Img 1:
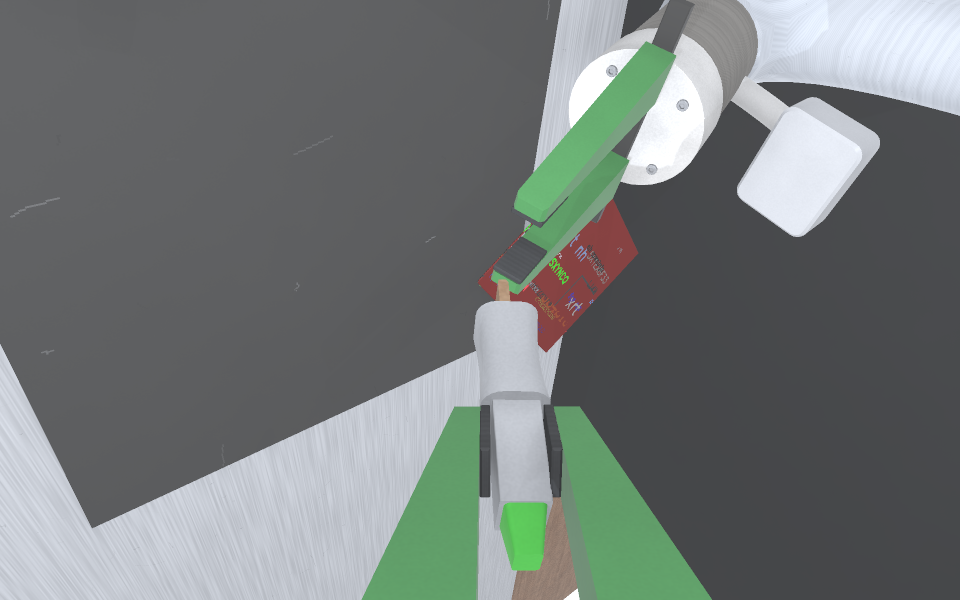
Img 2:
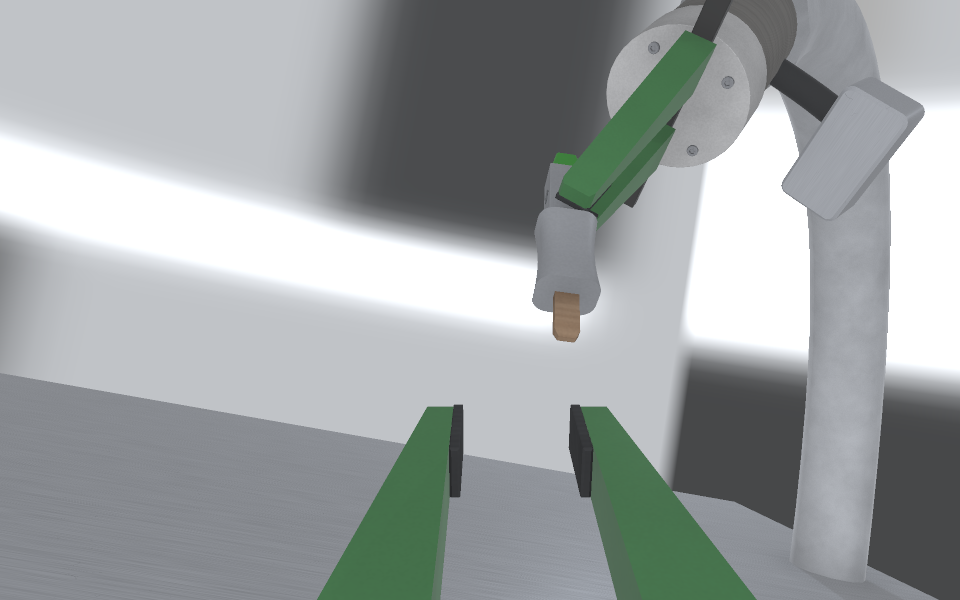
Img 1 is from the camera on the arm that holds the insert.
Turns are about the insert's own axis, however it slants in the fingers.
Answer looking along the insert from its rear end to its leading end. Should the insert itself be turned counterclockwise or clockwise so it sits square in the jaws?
counterclockwise

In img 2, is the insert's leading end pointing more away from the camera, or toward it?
toward

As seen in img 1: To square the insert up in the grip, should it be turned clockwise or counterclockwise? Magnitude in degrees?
5° counterclockwise

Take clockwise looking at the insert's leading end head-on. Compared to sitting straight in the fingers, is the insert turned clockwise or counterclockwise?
counterclockwise
